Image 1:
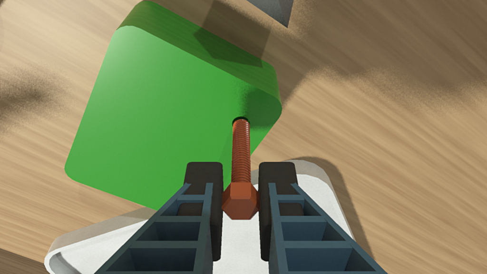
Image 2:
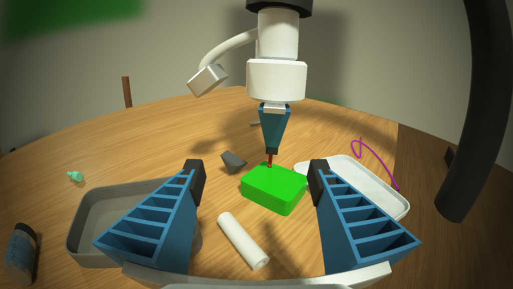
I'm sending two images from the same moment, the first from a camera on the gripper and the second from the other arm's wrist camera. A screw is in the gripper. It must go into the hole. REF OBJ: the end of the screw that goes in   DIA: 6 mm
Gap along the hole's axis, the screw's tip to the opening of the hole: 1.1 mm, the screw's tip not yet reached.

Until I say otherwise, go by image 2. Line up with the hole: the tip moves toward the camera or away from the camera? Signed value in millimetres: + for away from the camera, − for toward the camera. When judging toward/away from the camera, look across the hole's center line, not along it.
0
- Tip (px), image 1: x=241, y=125
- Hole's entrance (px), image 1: x=240, y=123
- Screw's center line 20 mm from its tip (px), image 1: x=241, y=163
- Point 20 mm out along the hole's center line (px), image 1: x=240, y=160
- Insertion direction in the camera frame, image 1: [0.00, -0.59, 0.81]
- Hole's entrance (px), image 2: x=269, y=166
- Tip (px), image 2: x=269, y=165
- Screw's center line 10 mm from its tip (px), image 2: x=270, y=159
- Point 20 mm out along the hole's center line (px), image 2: x=270, y=154
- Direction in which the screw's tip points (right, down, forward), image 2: [-0.03, 0.90, 0.44]
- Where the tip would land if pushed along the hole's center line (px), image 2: x=269, y=166
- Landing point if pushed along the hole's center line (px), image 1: x=241, y=123

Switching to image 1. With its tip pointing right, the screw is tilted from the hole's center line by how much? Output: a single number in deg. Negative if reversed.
0
